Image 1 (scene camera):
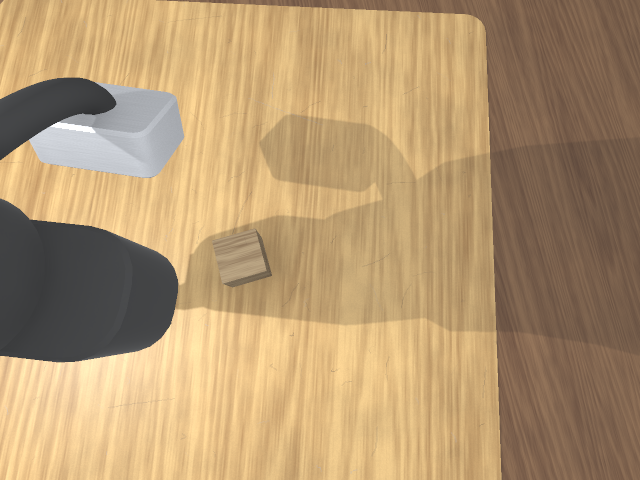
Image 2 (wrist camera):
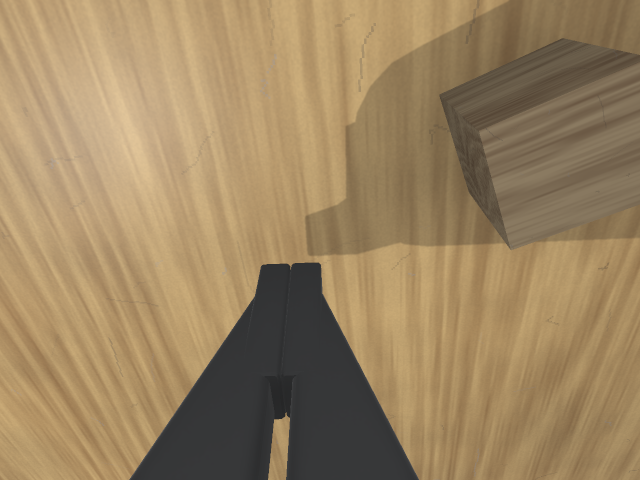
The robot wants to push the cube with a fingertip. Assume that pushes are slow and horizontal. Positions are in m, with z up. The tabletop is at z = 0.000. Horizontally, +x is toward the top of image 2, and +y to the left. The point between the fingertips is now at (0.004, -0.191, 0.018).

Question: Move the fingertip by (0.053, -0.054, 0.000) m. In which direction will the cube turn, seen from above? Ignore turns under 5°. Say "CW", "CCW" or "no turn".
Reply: CW
